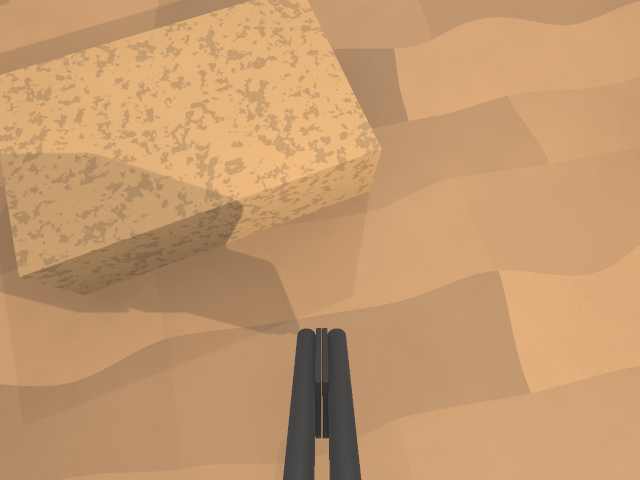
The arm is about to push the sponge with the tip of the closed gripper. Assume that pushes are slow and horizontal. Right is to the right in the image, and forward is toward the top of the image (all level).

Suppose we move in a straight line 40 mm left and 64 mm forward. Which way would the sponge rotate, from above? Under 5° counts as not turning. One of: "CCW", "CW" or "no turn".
no turn
